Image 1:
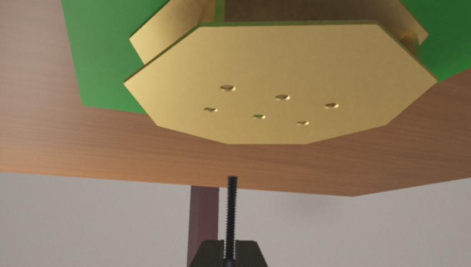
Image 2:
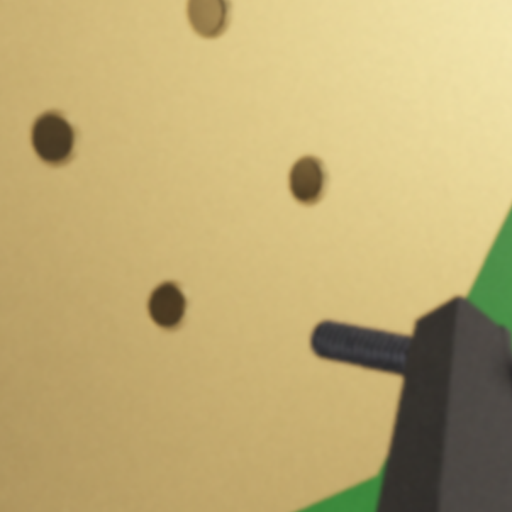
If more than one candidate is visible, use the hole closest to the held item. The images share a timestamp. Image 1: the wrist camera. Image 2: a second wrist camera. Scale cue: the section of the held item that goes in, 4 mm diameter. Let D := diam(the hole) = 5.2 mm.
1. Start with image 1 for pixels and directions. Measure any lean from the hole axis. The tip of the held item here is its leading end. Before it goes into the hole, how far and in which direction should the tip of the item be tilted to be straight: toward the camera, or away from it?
2.5° away from the camera
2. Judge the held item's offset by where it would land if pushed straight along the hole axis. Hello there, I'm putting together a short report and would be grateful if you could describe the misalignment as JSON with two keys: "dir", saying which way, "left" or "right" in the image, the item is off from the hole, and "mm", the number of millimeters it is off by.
{"dir": "right", "mm": 2.6}
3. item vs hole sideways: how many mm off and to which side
2.6 mm, right
